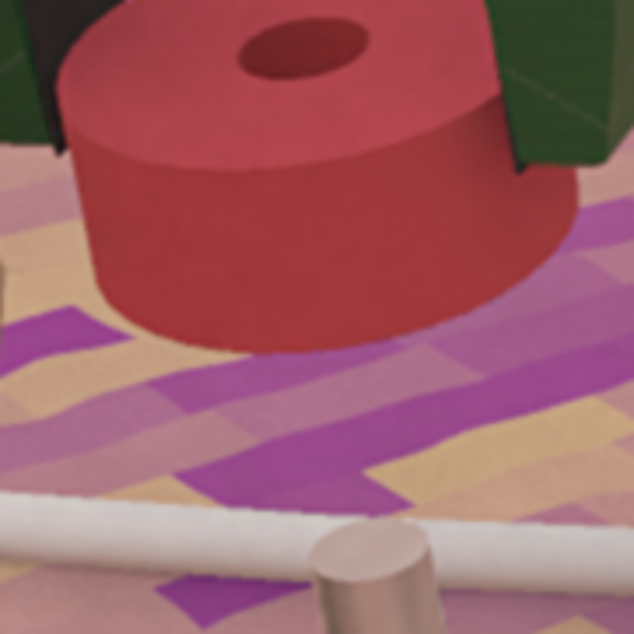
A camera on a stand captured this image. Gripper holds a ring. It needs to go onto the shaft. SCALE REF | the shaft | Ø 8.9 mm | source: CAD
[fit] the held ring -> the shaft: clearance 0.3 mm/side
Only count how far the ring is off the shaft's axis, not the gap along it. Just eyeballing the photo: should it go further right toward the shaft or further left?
It should go further left.
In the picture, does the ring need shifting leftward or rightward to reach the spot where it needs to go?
It needs shifting leftward.
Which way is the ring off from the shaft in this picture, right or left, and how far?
Right, 1.9 mm
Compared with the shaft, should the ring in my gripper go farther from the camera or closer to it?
It should go farther from the camera.
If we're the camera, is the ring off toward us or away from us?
toward us
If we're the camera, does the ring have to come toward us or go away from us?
away from us
